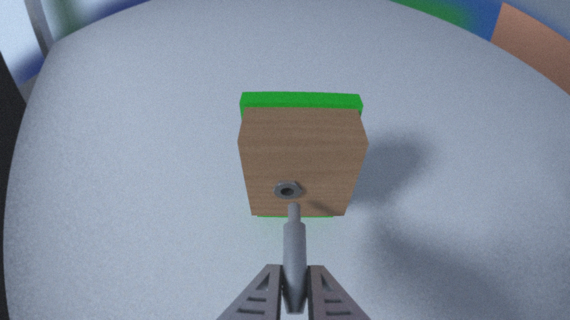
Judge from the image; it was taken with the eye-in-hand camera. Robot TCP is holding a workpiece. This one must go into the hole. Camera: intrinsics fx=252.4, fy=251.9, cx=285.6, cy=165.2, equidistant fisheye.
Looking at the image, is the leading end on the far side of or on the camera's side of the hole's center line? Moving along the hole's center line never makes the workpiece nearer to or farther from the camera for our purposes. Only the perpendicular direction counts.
Far side
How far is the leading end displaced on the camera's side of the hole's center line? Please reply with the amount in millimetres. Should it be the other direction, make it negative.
-3
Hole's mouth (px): (287, 191)
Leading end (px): (294, 204)
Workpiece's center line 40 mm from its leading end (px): (294, 294)
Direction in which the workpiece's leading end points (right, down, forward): [0.01, -0.75, 0.67]
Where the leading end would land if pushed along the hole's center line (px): (294, 196)
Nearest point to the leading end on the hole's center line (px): (287, 200)
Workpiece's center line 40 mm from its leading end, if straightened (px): (294, 294)
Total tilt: 0°
